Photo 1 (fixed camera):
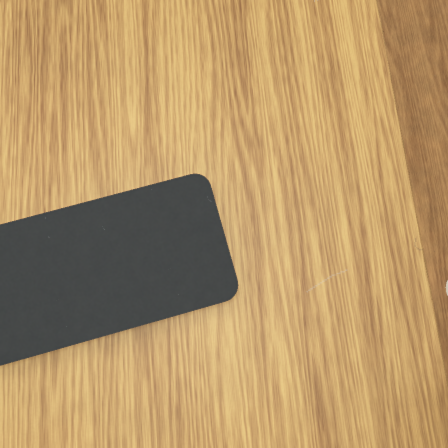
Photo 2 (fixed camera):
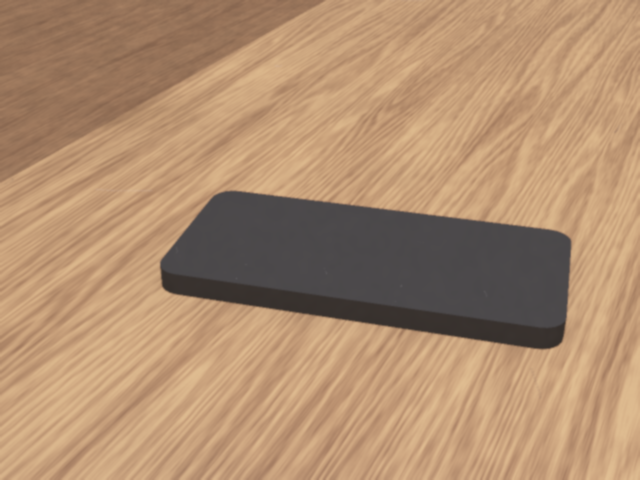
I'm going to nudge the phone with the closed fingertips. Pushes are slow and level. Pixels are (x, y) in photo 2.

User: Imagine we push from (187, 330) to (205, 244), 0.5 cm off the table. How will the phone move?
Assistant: It slides, and turns clockwise by about 25° (seen from above).
